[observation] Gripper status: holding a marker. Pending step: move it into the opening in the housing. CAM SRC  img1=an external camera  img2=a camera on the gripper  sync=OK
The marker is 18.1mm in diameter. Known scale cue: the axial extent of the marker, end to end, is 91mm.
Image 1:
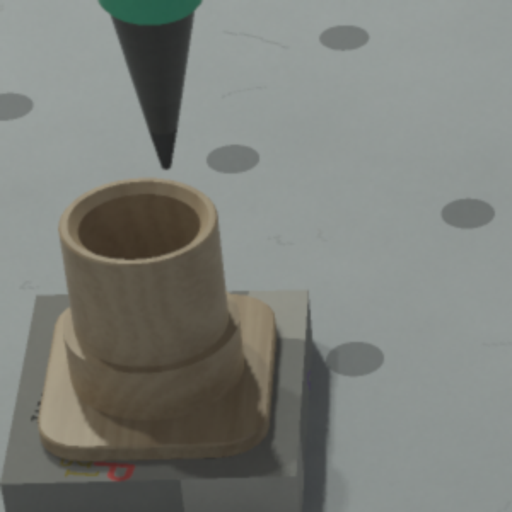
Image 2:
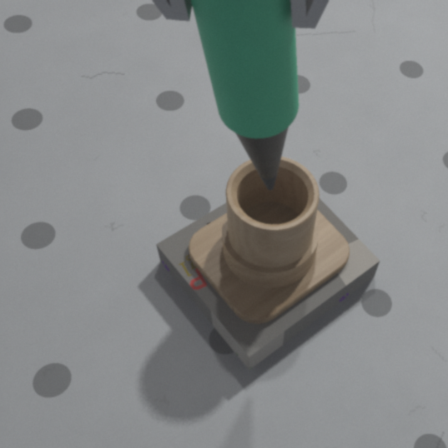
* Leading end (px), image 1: (166, 166)
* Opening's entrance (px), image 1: (138, 219)
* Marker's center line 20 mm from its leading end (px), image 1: (158, 80)
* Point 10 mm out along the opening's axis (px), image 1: (132, 174)
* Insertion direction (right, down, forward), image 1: [-0.05, 0.76, 0.64]
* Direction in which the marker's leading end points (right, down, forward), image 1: [-0.11, 0.66, 0.75]
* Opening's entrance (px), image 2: (273, 191)
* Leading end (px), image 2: (270, 187)
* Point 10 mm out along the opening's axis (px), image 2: (274, 172)
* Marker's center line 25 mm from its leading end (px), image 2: (263, 139)
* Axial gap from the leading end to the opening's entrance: 16.4 mm
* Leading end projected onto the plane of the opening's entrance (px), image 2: (269, 218)
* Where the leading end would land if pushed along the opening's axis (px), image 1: (175, 241)
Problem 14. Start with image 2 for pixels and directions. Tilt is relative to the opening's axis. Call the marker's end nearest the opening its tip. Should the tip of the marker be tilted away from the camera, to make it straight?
No
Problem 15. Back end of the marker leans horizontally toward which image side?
Left
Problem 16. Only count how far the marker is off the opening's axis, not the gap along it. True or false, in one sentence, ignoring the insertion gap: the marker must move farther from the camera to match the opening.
True, it must move farther from the camera.
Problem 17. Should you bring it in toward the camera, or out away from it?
Out away from it
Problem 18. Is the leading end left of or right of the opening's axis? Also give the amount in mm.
0.8 mm left
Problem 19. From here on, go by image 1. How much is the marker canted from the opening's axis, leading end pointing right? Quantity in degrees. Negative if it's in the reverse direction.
-1
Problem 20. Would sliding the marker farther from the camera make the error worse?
No
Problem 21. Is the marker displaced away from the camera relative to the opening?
No
